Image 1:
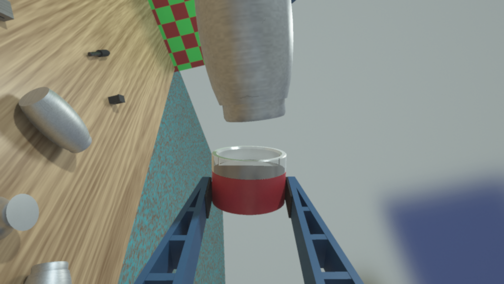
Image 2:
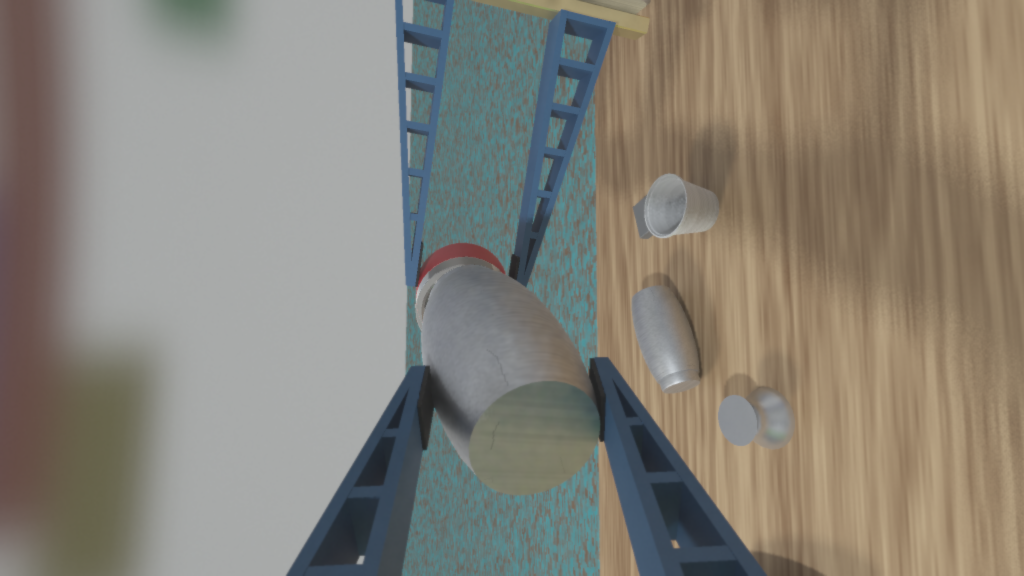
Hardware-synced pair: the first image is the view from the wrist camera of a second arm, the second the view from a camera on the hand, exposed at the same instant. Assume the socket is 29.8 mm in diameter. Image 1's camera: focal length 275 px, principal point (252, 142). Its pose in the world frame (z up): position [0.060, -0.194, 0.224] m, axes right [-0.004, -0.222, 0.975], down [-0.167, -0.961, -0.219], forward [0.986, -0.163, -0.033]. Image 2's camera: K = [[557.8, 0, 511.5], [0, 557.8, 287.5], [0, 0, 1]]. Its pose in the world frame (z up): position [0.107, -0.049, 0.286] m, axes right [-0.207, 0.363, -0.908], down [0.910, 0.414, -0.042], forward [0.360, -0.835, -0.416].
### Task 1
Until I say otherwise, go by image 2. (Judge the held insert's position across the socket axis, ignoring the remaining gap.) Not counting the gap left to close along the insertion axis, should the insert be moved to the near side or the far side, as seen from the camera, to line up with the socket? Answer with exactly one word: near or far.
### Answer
far
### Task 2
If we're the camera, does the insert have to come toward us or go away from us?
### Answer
away from us
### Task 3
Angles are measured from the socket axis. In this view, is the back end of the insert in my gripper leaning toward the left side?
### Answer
No
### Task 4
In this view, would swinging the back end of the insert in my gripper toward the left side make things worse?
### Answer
No
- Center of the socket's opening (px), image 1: (249, 152)
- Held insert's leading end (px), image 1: (255, 117)
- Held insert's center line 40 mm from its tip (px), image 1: (244, 18)
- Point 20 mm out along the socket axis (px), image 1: (249, 110)
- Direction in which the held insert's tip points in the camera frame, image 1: [0.11, 0.97, 0.20]
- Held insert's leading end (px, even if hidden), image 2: (468, 301)
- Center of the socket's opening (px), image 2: (465, 311)
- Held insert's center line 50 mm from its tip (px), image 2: (508, 383)
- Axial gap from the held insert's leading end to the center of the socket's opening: 17.8 mm
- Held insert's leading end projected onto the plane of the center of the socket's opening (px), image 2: (465, 280)
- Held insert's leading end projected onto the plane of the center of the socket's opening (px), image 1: (254, 157)
